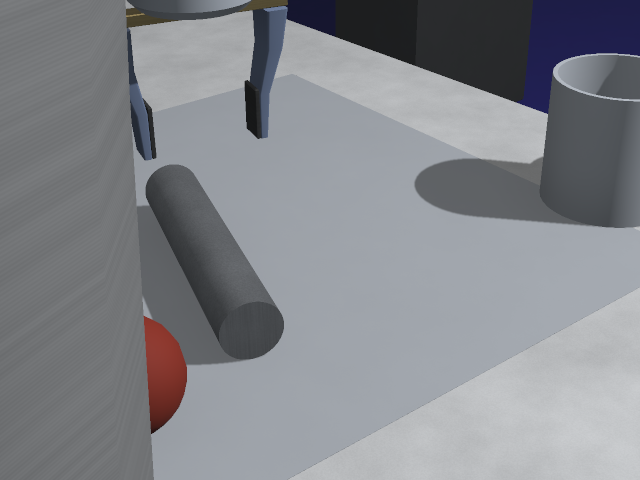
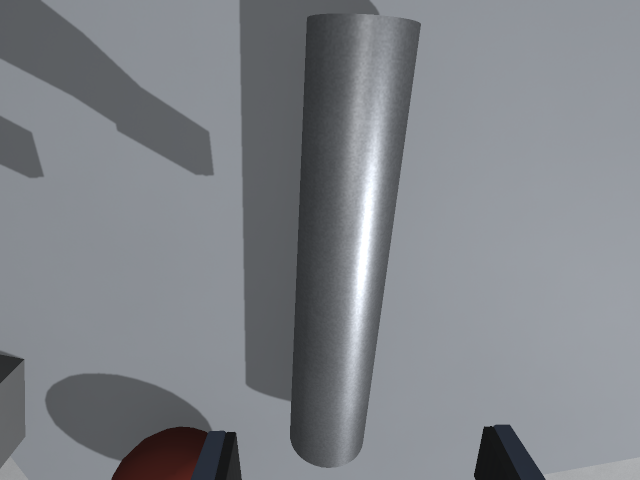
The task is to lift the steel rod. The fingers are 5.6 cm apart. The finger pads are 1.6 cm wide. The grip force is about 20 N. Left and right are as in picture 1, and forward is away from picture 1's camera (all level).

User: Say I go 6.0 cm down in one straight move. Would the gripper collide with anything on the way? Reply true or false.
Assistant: false
